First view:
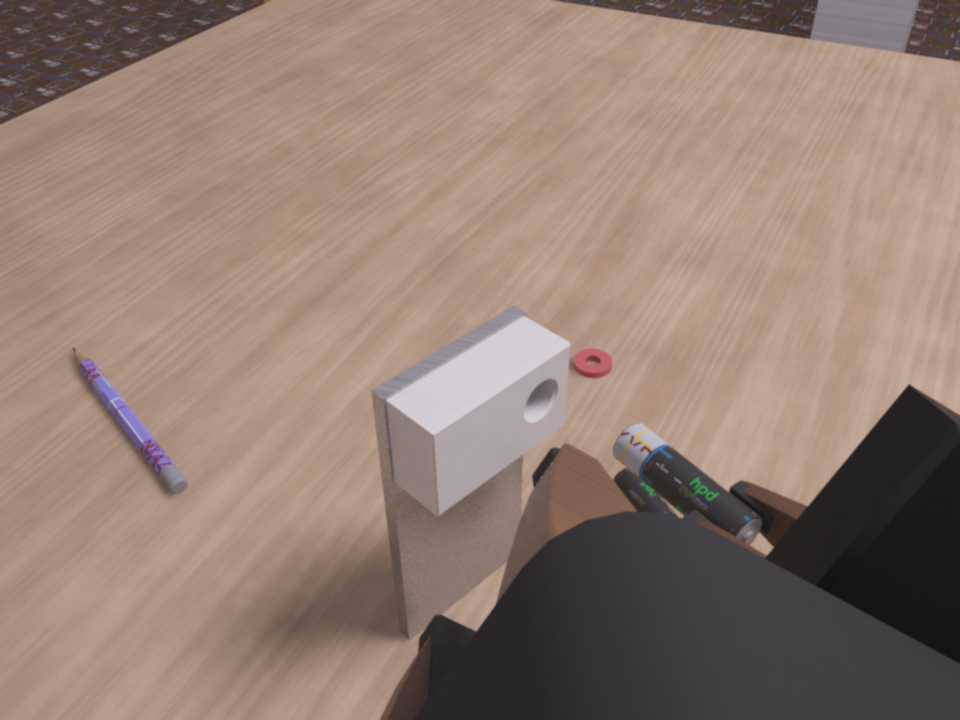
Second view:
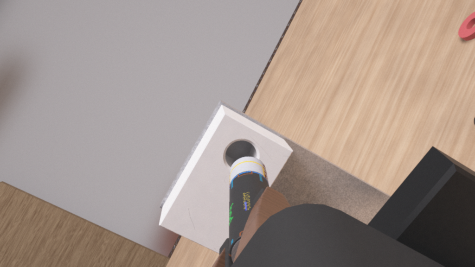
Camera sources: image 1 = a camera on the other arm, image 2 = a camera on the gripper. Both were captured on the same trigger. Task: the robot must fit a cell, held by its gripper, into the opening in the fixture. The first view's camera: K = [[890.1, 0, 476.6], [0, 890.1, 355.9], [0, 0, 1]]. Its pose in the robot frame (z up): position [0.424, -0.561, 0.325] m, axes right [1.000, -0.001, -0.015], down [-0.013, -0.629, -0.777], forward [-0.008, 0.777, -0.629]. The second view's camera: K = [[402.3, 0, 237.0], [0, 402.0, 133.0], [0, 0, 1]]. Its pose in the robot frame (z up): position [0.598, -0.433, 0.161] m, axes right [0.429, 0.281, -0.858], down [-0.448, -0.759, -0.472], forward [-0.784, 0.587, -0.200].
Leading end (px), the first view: (628, 440)
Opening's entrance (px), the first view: (541, 400)
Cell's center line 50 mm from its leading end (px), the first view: (746, 536)
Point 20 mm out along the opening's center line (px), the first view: (584, 428)
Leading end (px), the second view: (247, 172)
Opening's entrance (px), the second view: (241, 156)
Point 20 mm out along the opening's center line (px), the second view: (246, 170)
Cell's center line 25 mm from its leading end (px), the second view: (250, 206)
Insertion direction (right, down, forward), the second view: [-0.10, -0.24, 0.97]
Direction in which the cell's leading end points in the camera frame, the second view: [-0.01, -0.36, 0.93]
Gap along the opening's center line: 35.7 mm
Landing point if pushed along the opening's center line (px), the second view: (238, 147)
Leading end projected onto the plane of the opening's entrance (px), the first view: (547, 389)
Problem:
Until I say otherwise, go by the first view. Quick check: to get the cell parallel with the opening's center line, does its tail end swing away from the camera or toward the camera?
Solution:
Away
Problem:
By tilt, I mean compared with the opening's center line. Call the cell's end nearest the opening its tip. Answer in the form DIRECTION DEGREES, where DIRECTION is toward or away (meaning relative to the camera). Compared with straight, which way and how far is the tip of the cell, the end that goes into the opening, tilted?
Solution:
away 5.8
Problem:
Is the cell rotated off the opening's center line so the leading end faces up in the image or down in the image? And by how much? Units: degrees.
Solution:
Up, 6.2 degrees
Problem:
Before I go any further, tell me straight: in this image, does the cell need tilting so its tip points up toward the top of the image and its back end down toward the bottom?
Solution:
No
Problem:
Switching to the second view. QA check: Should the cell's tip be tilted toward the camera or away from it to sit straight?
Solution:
The tip should be tilted 5.3° away from the camera.
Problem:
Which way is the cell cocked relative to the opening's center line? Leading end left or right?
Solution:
Right
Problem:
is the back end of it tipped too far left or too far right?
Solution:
left
